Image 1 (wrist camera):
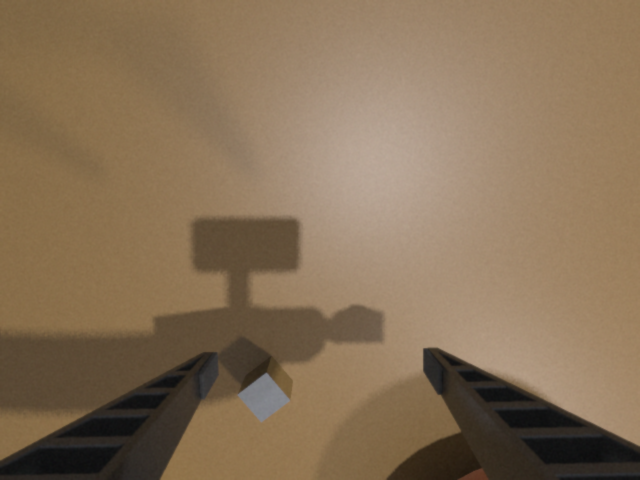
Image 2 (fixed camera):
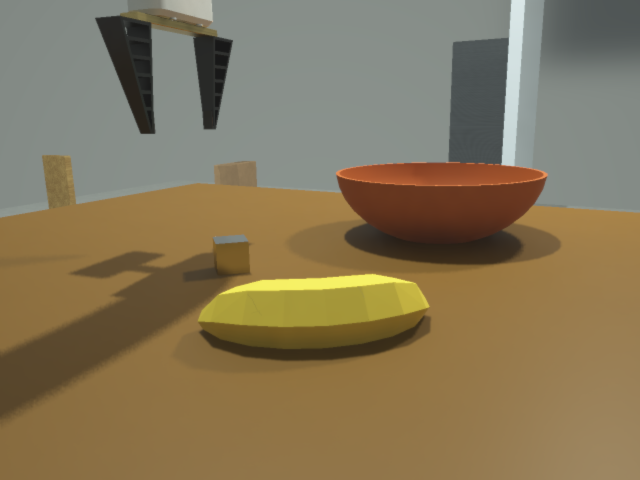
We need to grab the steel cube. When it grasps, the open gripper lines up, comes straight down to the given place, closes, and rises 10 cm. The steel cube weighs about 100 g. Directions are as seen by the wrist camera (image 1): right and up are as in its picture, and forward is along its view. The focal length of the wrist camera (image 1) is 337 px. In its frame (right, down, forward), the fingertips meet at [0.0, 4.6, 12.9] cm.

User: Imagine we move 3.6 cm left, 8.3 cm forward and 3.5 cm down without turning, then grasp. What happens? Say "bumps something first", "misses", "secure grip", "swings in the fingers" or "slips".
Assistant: slips
